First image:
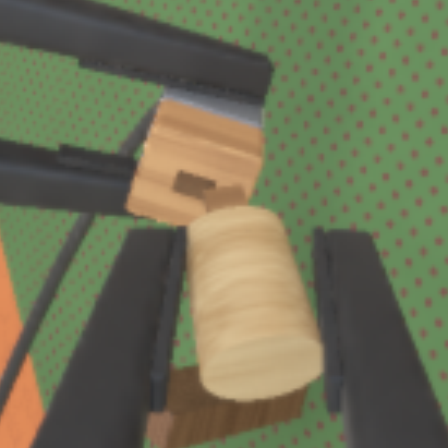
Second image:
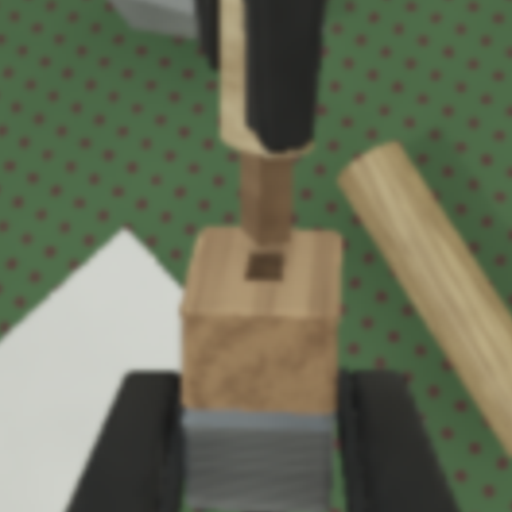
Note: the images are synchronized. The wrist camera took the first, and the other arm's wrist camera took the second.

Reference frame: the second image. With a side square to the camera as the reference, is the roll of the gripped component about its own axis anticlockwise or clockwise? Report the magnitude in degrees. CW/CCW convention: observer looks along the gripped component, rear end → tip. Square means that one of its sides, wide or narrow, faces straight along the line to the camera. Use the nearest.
Unclear from this view: somewhere between 2 degrees anticlockwise and 34 degrees anticlockwise. A closer look or another angle would help.
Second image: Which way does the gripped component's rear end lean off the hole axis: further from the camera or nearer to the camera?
further
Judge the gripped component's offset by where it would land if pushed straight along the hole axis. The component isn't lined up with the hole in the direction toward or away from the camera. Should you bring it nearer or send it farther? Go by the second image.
Nearer
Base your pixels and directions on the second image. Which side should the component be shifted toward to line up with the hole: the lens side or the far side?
the lens side
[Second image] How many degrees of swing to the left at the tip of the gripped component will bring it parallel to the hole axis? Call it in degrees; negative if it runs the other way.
0
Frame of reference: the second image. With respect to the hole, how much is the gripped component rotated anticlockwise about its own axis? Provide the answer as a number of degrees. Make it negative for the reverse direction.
23
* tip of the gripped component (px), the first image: (223, 196)
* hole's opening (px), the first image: (194, 186)
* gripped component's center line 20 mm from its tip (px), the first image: (243, 280)
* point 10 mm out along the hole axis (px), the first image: (188, 221)
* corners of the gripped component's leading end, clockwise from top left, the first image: (203, 189), (242, 183), (243, 203), (205, 209)
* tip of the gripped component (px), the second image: (265, 236)
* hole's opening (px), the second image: (265, 266)
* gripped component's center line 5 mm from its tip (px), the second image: (266, 186)
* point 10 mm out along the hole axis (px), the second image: (265, 168)
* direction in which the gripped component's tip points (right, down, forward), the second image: [-0.02, 0.97, 0.25]
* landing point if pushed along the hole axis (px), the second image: (265, 244)
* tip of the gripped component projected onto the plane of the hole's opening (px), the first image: (223, 193)
